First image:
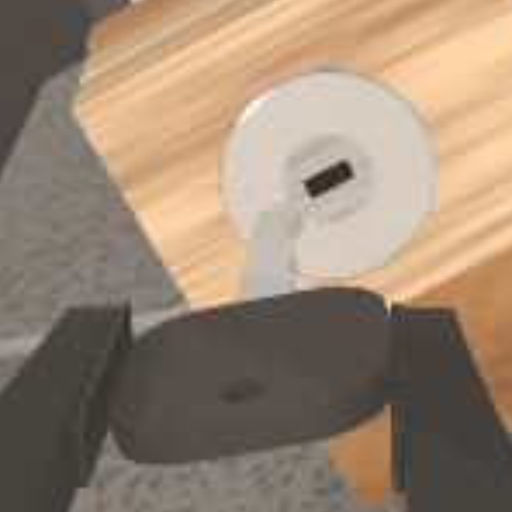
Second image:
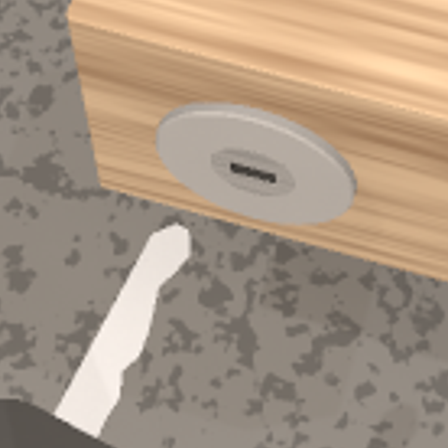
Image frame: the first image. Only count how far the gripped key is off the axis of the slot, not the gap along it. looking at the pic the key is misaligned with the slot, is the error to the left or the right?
to the left
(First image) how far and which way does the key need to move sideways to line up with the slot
7 mm right
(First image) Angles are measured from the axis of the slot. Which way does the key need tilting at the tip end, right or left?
Left
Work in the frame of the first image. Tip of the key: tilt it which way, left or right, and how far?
8° to the left
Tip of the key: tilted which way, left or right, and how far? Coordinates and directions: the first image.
8° to the right
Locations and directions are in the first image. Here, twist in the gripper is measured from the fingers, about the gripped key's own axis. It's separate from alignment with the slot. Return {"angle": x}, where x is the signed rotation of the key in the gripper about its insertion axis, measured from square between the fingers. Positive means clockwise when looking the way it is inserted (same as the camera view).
{"angle": -11}
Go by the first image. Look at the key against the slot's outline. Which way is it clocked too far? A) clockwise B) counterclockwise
A
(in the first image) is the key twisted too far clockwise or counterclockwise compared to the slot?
clockwise
